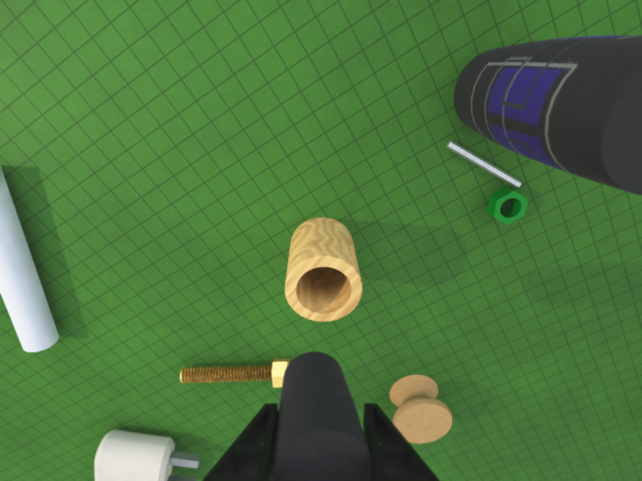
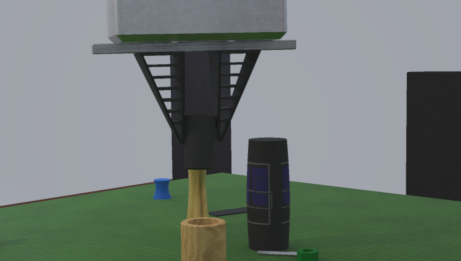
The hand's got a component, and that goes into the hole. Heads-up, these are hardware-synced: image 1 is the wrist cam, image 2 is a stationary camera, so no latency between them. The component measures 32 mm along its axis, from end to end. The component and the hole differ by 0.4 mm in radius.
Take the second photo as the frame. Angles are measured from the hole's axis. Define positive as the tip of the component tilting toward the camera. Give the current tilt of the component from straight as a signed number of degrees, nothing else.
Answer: 12

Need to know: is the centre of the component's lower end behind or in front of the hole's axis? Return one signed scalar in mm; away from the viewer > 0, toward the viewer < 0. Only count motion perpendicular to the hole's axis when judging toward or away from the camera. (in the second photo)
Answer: -8

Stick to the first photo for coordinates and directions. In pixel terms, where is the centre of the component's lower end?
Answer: [313, 378]

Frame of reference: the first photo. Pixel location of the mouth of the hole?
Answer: [323, 290]

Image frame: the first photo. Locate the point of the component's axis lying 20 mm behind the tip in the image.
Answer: [318, 429]

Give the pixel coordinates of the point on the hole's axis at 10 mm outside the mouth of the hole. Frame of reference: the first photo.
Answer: [324, 307]

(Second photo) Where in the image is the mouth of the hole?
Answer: [203, 221]

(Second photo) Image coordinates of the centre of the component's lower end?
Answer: [198, 168]

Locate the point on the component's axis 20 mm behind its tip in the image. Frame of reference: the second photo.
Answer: [199, 136]

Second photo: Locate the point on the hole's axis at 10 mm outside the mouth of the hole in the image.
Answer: [203, 205]

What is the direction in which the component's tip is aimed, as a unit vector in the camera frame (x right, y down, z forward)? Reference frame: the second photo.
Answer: [0.00, 0.99, -0.13]

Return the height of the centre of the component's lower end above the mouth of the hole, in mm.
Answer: 34 mm

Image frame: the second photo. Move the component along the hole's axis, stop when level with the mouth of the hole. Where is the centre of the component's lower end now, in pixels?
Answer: [199, 224]

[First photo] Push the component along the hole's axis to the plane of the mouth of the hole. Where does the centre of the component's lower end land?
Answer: [313, 306]

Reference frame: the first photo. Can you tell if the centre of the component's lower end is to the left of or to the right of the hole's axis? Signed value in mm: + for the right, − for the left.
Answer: -4

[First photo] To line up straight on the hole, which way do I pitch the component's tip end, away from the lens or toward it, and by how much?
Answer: Toward the lens, 11°

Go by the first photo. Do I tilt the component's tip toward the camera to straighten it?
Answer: Yes.
